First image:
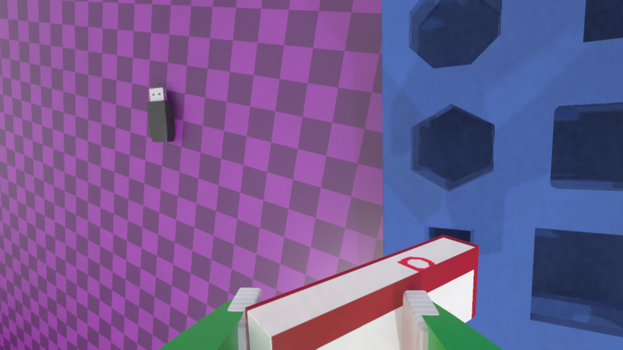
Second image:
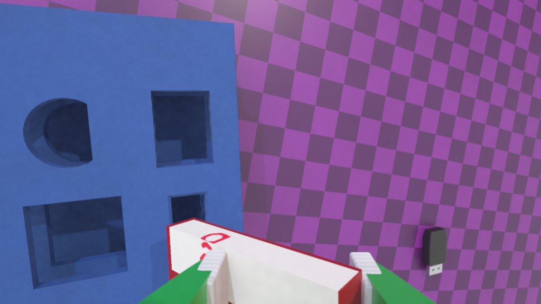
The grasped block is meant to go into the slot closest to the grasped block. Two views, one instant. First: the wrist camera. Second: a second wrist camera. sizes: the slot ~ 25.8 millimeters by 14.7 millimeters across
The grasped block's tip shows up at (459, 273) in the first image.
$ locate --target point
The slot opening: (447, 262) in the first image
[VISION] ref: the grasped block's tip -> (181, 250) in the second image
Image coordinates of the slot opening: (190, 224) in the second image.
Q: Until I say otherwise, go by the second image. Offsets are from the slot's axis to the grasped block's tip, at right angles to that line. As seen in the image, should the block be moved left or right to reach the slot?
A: Right
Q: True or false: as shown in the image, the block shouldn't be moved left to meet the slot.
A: True
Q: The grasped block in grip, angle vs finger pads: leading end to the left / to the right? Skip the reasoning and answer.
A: left
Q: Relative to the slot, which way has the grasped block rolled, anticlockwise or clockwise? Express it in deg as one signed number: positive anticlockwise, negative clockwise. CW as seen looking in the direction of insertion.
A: -1
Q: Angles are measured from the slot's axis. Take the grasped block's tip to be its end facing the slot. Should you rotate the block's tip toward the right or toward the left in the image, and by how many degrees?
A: Toward the right, 29°
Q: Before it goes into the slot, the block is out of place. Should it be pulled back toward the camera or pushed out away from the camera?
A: Pulled back
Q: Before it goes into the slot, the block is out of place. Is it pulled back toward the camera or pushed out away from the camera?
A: Pushed out
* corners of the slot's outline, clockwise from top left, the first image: (427, 227), (470, 231), (468, 299), (427, 291)
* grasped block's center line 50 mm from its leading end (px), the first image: (337, 334)
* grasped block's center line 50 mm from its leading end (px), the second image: (282, 296)
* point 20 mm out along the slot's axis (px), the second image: (194, 240)
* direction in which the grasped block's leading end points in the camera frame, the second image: [-0.76, -0.03, 0.65]
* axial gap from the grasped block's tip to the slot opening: 17.7 mm
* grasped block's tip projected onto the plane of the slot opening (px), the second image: (179, 234)
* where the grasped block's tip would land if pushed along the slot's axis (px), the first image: (462, 254)
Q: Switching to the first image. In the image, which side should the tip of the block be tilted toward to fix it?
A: Left
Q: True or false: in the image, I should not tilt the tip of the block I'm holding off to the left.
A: False
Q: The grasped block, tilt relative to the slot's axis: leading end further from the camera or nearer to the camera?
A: nearer
